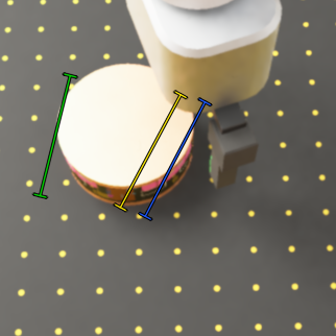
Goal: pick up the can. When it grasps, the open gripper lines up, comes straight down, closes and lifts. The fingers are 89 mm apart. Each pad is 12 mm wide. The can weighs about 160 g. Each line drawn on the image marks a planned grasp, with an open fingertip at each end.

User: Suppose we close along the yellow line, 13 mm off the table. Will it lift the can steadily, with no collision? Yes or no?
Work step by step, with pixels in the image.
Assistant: Open fingertips: [120, 207] and [180, 94]
Way in: clear.
The fingers overlap it by 22 mm from their tips.
Width at the pads: 81 mm
Once gripped, the pads press on it about 20° from head-on.
Weight: about 160 g
Center of mass: [127, 134], 18 mm horizontally from the middle of where it's gripped
The pads can hold that.
Answer: Yes
